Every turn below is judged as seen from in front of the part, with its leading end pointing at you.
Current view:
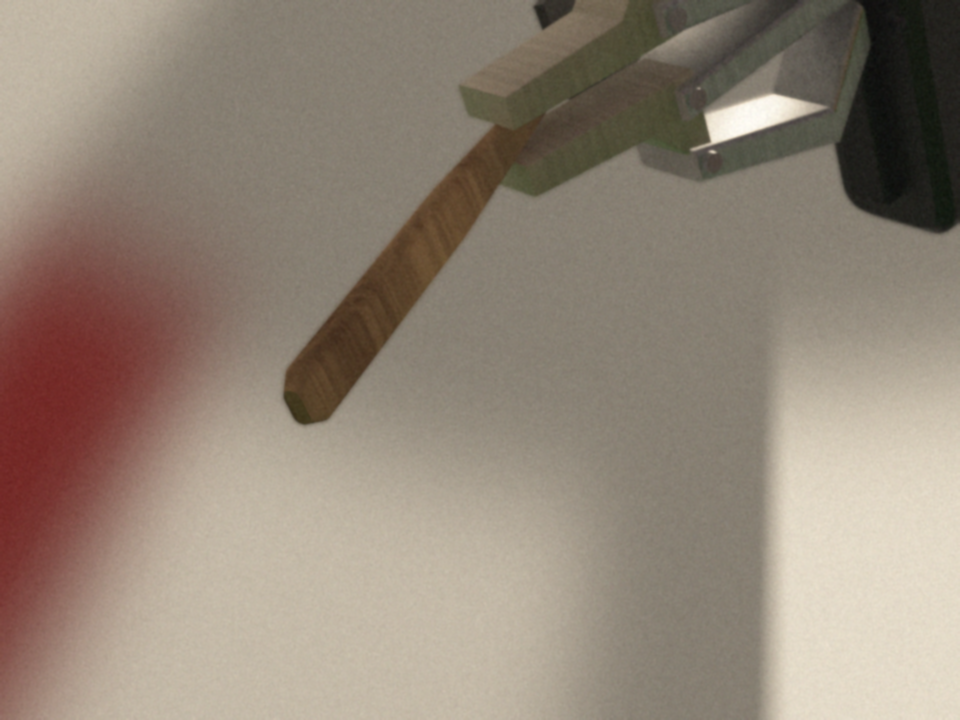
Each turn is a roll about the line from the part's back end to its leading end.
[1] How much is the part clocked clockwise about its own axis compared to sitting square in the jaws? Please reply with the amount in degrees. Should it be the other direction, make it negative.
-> -5
